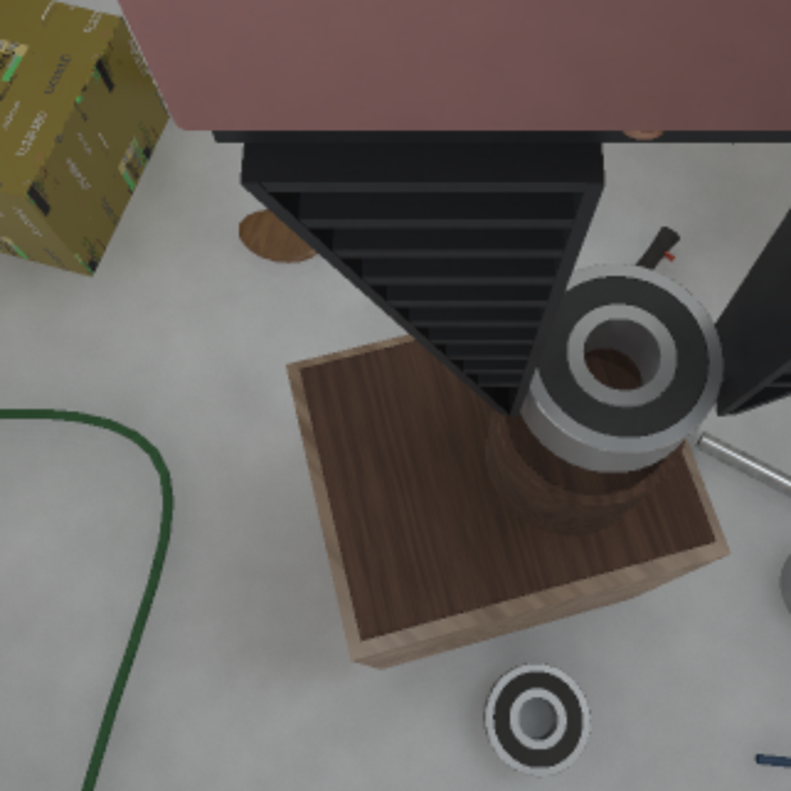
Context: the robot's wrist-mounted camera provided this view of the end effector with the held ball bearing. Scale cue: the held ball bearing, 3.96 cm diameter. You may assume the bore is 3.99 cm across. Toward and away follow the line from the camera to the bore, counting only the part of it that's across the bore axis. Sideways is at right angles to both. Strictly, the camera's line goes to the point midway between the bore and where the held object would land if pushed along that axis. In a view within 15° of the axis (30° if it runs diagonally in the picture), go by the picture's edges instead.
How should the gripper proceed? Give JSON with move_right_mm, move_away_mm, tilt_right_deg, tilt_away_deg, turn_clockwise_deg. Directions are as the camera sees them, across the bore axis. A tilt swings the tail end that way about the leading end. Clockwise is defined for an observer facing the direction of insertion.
{"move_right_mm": 0.0, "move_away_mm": 0.1, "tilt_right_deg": 0, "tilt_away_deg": 1, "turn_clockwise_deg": 0}
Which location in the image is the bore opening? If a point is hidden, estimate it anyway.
[591, 408]
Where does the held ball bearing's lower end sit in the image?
[606, 381]
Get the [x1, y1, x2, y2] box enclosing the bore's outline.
[506, 331, 677, 492]
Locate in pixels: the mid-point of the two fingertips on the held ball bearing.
[614, 375]
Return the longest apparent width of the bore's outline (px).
173 px
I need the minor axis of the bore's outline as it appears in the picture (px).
159 px
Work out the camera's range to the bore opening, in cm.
19.9 cm
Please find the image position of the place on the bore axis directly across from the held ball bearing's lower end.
[606, 380]
